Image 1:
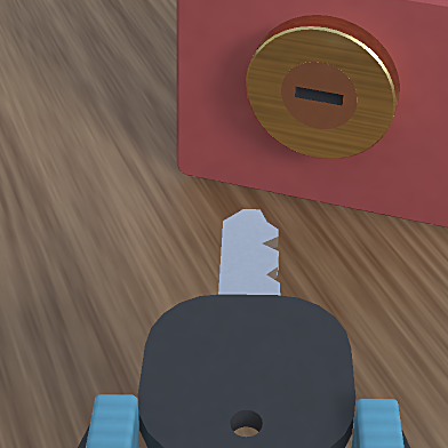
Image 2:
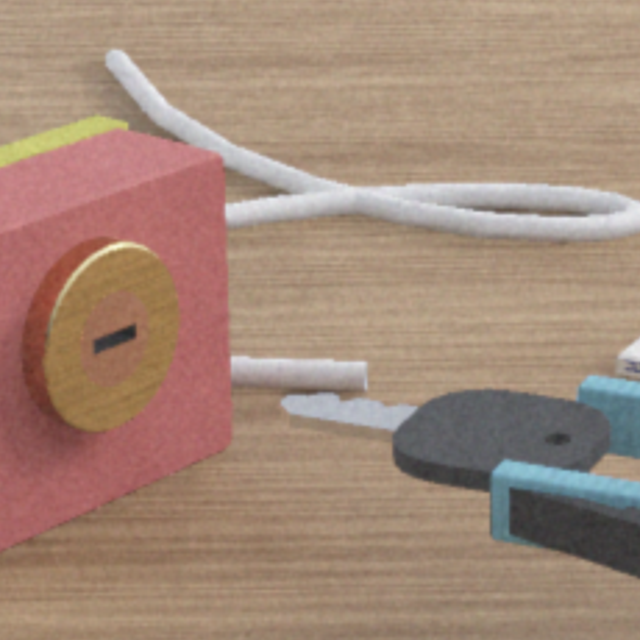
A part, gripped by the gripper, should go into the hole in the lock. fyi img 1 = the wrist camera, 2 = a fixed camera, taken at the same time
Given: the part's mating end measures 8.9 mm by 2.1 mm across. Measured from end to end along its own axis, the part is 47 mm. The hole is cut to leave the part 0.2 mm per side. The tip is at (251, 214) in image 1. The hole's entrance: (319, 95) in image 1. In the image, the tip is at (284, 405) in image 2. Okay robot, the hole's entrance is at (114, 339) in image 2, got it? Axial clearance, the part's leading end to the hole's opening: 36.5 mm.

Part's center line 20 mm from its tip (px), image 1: (249, 304)
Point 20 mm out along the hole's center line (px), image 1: (293, 155)
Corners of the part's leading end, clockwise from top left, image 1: (243, 209), (260, 209), (259, 219), (243, 219)
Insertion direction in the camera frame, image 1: [0.25, -0.44, 0.86]
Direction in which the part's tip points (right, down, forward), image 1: [-0.01, -0.46, 0.89]
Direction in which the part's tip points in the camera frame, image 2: [-0.90, -0.12, 0.42]
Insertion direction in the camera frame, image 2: [-0.75, -0.20, 0.63]
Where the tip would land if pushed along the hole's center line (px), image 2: (102, 349)
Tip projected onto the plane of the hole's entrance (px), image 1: (304, 97)
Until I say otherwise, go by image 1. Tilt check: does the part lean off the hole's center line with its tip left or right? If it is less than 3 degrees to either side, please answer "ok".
Left
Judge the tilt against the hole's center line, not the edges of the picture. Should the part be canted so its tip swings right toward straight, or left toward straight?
Right
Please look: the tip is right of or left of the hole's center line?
Left
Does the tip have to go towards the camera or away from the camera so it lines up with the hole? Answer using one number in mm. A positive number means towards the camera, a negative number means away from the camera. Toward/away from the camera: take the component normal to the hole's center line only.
+2
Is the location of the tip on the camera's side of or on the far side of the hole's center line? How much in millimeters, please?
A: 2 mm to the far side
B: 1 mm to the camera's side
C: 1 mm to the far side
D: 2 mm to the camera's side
A
